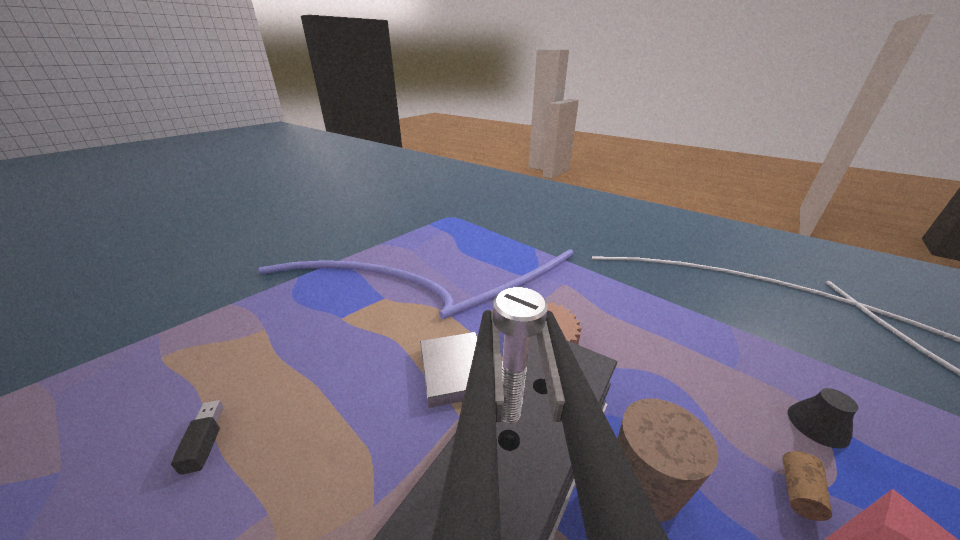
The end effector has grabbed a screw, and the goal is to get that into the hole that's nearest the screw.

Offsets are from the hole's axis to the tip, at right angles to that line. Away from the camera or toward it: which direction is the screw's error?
Toward the camera.
